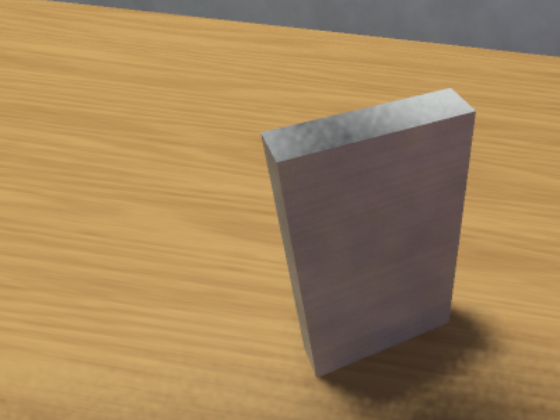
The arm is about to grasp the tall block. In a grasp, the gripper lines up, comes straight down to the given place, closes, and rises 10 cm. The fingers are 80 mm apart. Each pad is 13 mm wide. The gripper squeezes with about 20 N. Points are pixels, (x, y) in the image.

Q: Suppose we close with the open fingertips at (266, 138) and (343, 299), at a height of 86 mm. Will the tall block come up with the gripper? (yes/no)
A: yes
